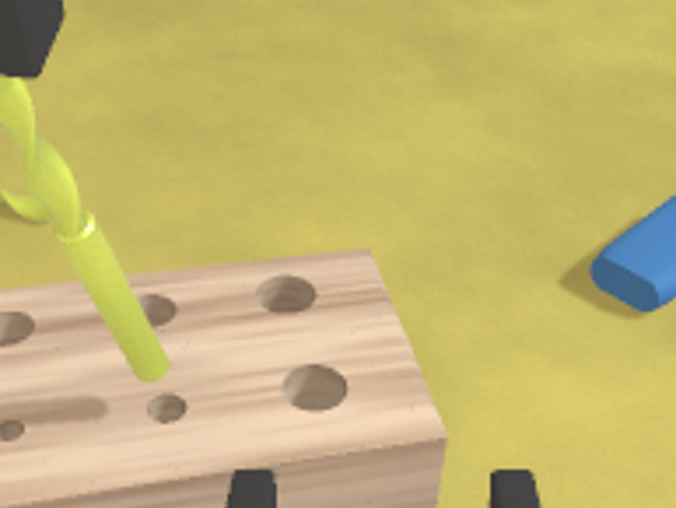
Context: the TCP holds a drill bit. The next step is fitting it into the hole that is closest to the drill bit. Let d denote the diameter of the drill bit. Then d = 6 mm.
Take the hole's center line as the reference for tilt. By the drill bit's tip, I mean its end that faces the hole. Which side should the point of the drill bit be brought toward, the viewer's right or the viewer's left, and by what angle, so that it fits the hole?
The viewer's left, 13°
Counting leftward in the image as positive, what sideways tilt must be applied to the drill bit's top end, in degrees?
-13°
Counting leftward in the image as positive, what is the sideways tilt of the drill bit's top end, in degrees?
13°
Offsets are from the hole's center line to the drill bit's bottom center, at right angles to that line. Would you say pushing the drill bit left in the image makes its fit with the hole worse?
Yes
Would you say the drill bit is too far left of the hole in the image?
Yes
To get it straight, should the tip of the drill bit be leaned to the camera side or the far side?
Lean it 11° to the camera side.
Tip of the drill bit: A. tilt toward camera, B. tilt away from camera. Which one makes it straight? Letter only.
A
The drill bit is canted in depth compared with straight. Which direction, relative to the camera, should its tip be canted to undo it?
Toward the camera
